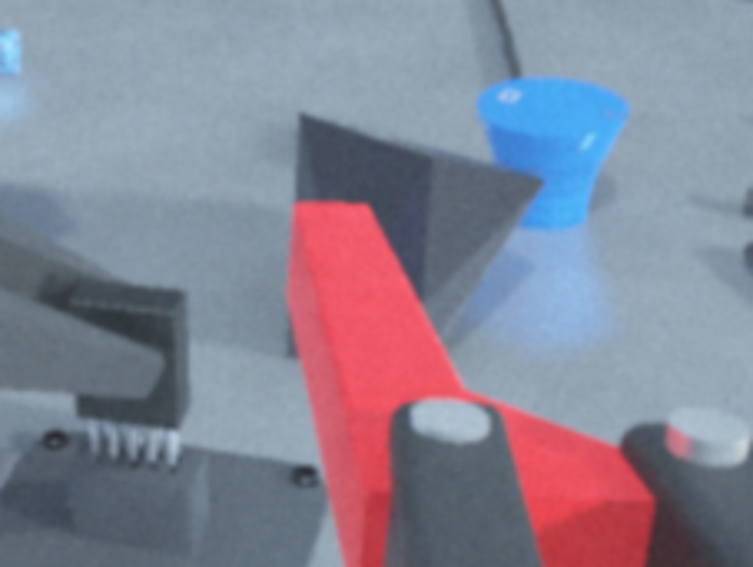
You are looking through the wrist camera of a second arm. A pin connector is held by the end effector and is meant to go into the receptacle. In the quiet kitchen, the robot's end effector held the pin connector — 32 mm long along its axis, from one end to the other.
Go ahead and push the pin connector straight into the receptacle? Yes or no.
Yes. It's lined up and straight, so guide it straight in.
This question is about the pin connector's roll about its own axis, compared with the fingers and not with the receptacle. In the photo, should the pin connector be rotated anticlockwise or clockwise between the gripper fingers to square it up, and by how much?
It should be rotated 25° anticlockwise between the fingers.
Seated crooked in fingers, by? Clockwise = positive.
+25°
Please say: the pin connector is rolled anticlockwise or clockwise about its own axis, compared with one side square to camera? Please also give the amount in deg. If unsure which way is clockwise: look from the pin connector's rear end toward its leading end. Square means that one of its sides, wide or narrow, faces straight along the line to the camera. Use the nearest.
Clockwise, 19°
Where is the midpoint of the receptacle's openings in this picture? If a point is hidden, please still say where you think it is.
(136, 459)
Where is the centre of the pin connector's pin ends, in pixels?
(135, 450)
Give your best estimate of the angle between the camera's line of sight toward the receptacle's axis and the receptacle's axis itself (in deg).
54°
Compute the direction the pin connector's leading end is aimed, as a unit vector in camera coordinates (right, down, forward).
[0.06, 0.88, 0.48]
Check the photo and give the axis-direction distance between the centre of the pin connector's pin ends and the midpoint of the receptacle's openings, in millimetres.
1.8 mm
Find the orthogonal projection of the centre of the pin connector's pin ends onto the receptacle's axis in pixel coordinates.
(136, 450)
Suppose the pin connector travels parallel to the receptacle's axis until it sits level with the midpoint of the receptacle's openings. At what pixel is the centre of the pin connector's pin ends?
(135, 458)
